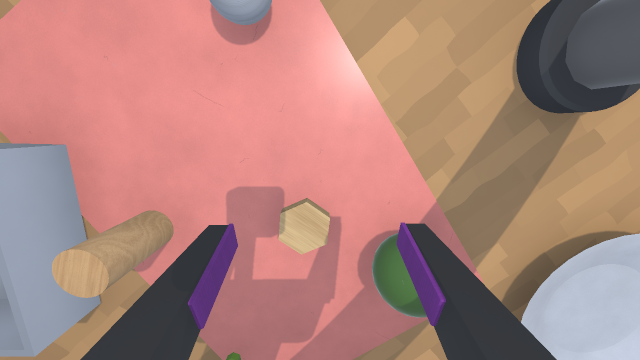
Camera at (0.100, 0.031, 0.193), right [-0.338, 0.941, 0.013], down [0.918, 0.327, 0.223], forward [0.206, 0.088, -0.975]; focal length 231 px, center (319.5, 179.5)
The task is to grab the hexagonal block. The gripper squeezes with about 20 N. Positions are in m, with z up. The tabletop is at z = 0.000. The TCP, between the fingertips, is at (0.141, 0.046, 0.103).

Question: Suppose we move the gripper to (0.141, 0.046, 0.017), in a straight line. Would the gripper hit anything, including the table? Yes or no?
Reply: No

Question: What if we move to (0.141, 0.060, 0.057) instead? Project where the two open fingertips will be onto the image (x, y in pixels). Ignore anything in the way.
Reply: (283, 207) and (392, 206)

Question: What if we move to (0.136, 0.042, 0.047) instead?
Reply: (261, 186) and (366, 185)

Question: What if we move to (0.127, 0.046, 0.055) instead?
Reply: (269, 177) and (380, 177)
